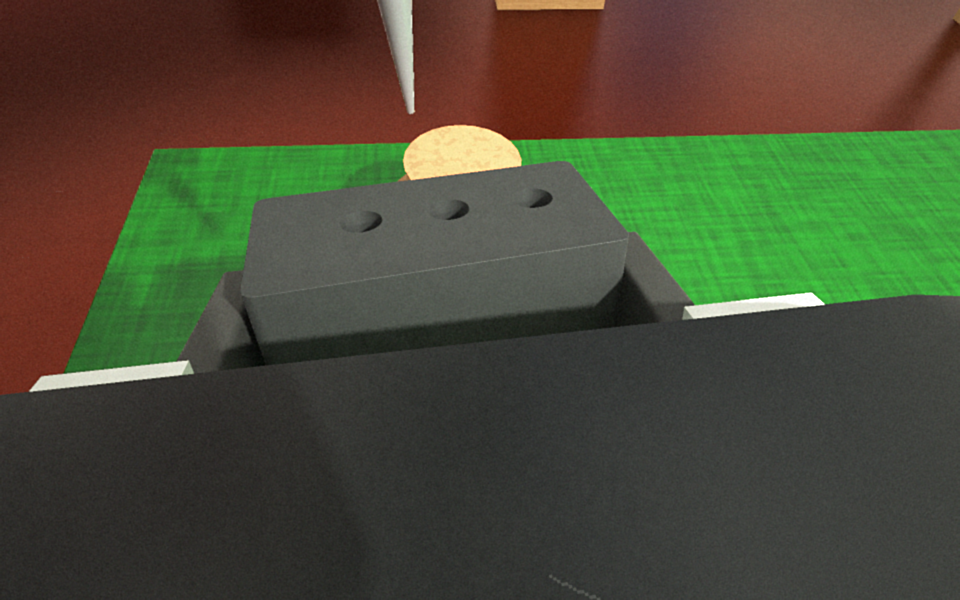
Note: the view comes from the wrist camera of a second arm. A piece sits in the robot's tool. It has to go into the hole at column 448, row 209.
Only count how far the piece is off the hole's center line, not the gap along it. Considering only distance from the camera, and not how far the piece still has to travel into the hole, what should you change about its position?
Move it closer to the camera
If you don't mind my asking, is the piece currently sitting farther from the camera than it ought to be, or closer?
farther
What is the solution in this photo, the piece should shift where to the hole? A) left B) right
B
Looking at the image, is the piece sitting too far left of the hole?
Yes
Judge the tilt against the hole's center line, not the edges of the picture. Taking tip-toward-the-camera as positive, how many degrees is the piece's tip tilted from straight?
-10 degrees
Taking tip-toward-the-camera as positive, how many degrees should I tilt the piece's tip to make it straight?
10 degrees
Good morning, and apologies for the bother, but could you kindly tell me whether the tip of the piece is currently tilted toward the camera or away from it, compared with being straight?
Away
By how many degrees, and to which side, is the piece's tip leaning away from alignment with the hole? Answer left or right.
2 degrees, right
